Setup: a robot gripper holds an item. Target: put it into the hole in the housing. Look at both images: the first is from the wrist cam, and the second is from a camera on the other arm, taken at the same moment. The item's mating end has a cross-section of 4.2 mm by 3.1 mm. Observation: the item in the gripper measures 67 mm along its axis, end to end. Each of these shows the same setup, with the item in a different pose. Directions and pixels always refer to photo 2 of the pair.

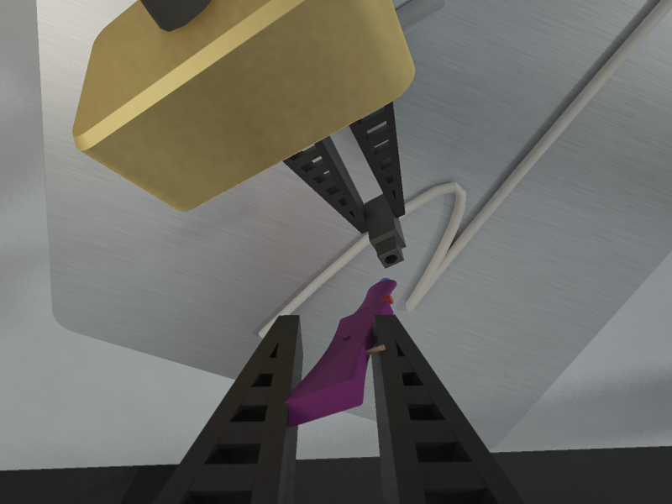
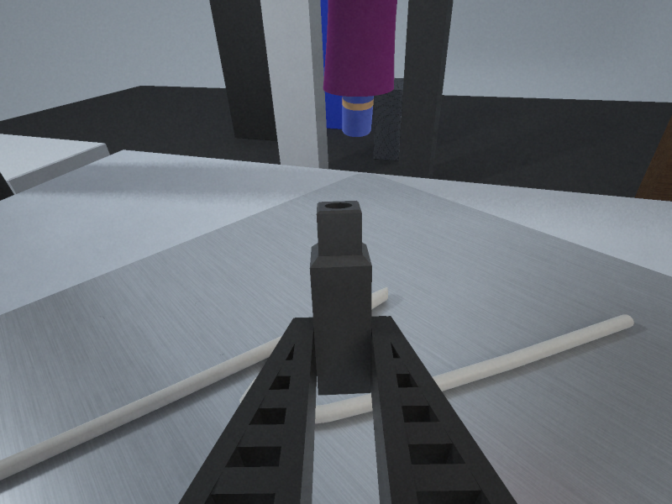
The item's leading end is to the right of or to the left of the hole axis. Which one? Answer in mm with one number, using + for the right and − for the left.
3.0

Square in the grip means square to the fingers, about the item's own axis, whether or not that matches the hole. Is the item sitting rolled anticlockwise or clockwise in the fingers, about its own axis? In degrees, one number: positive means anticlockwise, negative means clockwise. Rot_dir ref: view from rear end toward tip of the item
27

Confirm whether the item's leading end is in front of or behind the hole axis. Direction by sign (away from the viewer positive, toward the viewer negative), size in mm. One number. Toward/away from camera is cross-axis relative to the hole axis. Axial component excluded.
-1.3

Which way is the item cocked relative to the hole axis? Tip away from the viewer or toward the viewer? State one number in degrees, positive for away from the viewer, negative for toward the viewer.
30

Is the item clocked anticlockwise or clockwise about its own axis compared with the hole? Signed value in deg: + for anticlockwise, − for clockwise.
0

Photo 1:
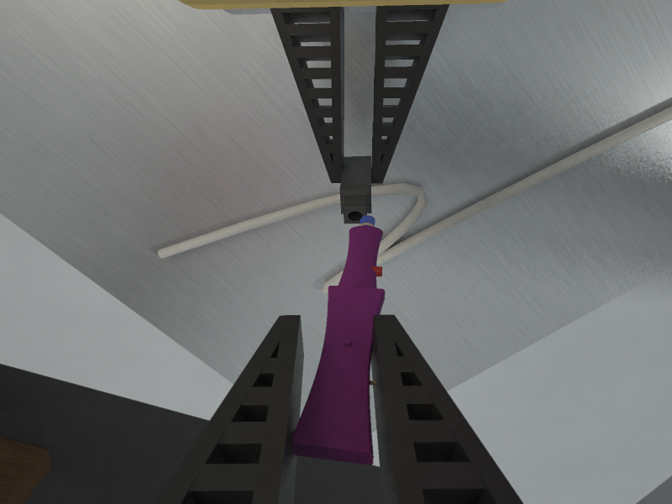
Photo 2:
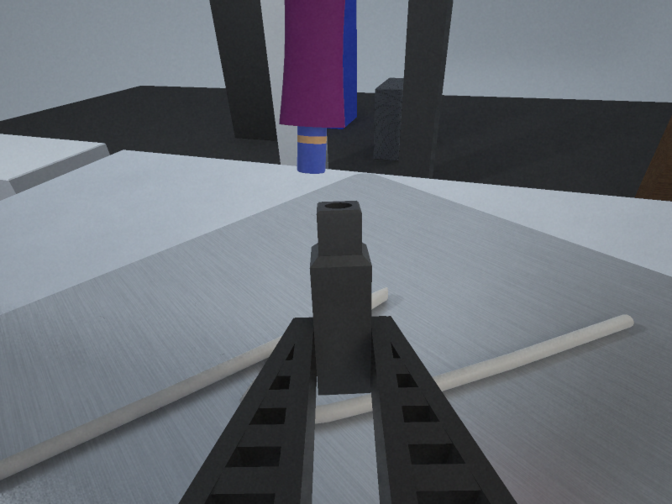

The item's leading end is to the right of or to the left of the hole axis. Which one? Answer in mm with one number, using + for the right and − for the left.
-4.0

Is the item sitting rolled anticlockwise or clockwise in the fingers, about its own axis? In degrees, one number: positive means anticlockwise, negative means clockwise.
2

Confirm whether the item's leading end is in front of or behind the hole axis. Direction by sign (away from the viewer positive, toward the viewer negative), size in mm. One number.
-2.3

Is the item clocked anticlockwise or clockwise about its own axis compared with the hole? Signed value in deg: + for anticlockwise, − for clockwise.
-1

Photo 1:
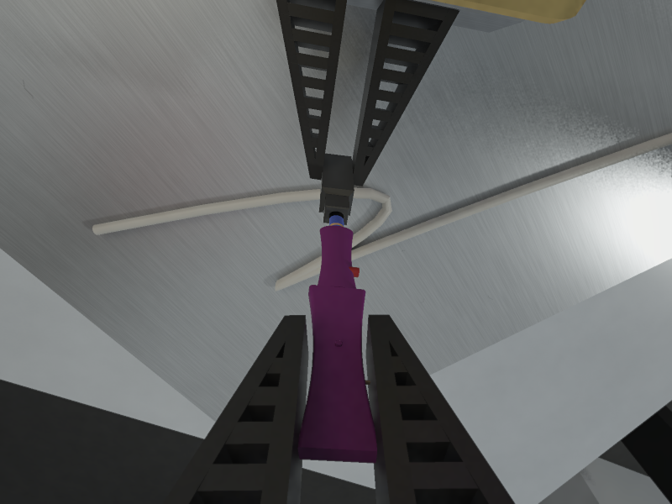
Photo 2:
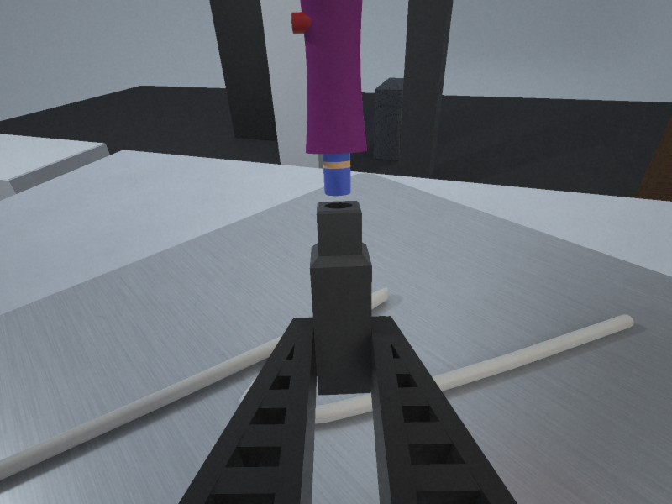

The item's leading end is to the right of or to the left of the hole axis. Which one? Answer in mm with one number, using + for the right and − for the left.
-0.1

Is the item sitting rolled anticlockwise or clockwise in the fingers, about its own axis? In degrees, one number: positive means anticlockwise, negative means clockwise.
-8

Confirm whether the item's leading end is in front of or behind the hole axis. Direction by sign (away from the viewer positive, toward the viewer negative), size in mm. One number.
0.0

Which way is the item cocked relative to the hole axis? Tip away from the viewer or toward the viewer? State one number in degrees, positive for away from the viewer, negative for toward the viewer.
0

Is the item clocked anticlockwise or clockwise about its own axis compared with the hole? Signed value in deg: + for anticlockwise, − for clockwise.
0
